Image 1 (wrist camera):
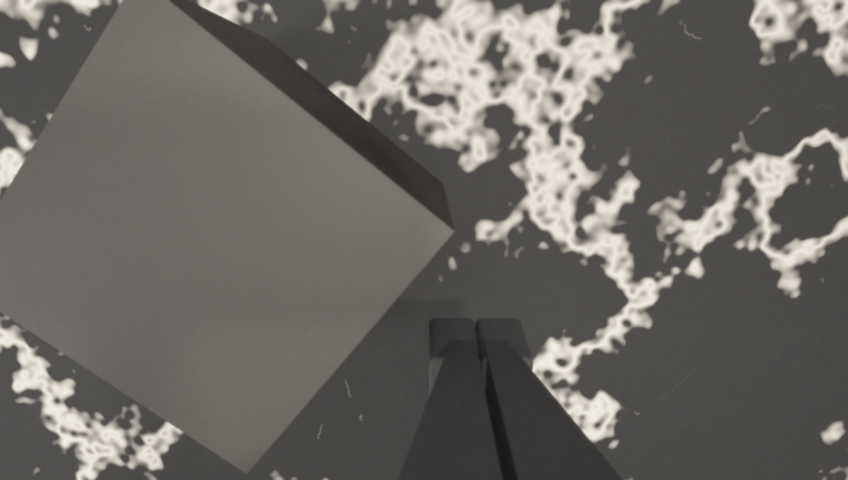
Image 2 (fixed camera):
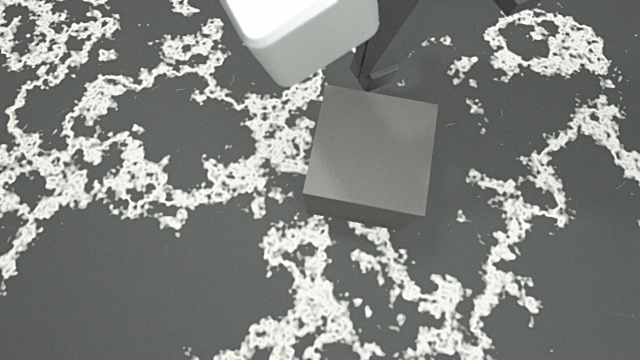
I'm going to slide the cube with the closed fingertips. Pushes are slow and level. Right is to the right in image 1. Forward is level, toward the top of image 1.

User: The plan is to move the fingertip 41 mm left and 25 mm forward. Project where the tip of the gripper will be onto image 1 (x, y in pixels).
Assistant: (276, 243)

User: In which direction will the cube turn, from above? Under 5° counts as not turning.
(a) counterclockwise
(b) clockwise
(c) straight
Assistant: c
